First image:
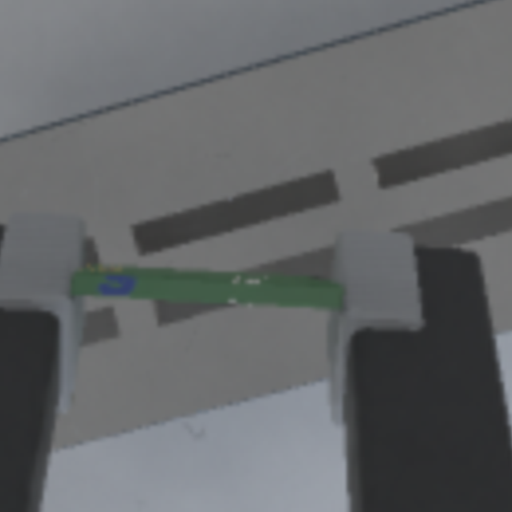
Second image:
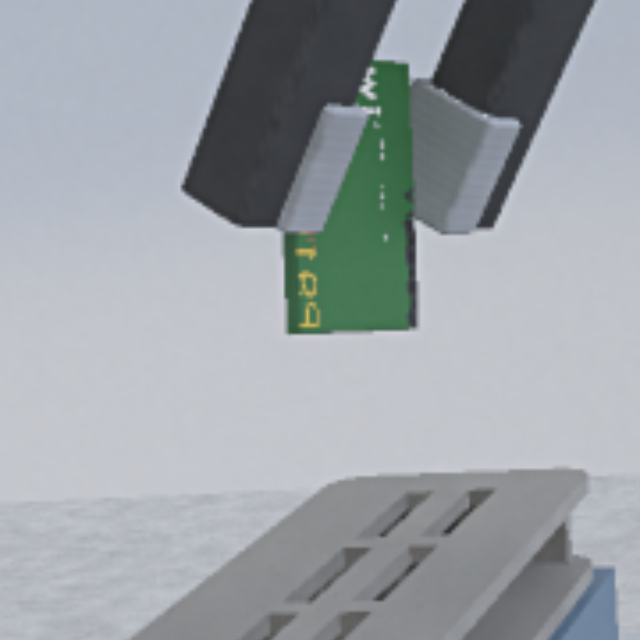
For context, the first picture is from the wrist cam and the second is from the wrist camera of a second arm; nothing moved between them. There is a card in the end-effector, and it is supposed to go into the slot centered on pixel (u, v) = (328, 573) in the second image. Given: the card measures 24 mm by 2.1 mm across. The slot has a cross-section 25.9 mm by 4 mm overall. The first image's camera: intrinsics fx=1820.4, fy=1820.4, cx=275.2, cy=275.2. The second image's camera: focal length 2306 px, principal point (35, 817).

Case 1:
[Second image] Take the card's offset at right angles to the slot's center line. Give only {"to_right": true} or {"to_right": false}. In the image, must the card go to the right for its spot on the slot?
{"to_right": false}
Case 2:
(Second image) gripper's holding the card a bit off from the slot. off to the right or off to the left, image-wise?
to the right
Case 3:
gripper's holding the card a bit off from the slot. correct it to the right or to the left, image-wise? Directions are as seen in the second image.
to the left
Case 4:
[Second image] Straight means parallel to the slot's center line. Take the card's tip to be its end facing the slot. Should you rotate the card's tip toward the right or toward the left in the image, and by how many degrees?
Toward the right, 3°
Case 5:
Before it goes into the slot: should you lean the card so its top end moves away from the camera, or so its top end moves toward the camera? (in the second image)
toward
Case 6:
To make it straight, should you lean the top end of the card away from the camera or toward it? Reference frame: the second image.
toward
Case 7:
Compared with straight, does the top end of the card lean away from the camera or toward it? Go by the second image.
away
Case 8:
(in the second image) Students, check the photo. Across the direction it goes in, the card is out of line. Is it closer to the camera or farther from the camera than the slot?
Closer
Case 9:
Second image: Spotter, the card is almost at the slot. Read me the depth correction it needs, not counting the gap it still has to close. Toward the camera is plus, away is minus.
-2 mm
